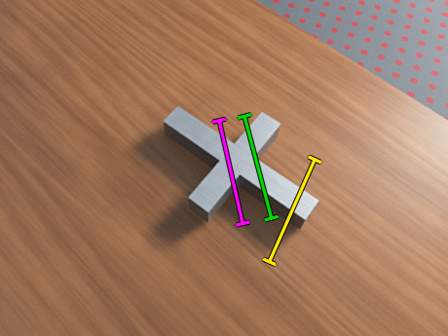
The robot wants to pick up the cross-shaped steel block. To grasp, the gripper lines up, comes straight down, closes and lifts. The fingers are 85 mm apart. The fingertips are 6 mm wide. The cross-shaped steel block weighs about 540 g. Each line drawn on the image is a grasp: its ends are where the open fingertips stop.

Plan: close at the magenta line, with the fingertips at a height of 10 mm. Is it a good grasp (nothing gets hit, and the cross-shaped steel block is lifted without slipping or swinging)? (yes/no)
no
